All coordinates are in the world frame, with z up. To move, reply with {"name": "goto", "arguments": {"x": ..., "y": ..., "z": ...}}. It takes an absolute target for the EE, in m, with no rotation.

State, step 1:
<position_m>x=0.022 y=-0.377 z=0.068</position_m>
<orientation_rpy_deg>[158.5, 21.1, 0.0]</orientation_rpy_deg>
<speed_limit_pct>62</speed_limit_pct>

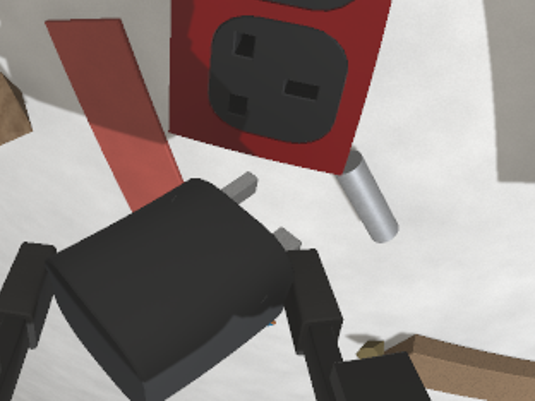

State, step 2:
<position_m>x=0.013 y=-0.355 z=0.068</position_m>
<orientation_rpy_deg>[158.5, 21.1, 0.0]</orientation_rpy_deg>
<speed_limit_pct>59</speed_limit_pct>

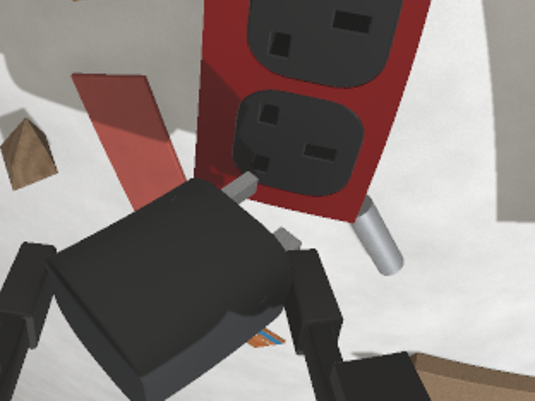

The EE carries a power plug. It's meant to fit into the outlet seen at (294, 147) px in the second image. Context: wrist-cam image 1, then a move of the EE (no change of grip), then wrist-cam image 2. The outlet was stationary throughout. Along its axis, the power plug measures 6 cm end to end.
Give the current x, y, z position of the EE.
x=0.013 y=-0.355 z=0.068

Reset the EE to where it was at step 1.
{"name": "goto", "arguments": {"x": 0.022, "y": -0.377, "z": 0.068}}

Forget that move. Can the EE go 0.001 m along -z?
{"name": "goto", "arguments": {"x": 0.013, "y": -0.355, "z": 0.067}}
